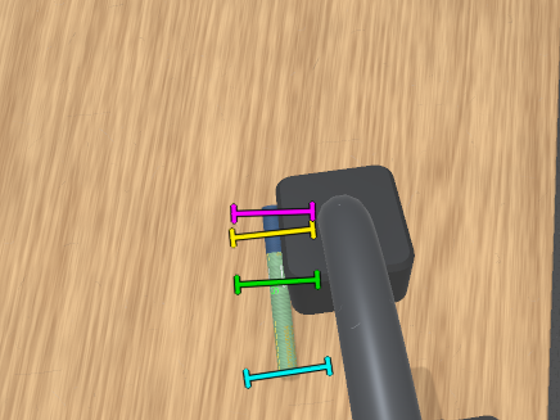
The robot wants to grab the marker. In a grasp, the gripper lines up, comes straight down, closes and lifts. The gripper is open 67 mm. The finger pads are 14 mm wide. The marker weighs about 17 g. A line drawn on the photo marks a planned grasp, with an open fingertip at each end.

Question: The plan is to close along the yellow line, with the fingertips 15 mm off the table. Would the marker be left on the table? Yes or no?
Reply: Yes
